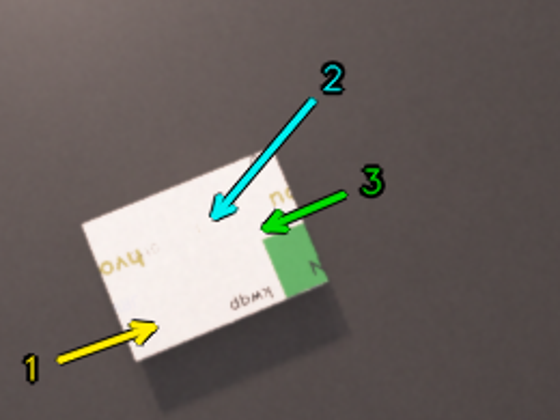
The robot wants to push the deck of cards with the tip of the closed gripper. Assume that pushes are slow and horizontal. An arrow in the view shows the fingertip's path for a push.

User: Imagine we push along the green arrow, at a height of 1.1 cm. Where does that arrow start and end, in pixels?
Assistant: From [343, 194] to [266, 227]

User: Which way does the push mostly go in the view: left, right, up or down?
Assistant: left

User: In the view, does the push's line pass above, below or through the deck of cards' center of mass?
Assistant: Through it

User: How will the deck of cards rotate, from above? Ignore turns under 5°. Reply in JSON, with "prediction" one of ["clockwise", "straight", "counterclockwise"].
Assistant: {"prediction": "straight"}
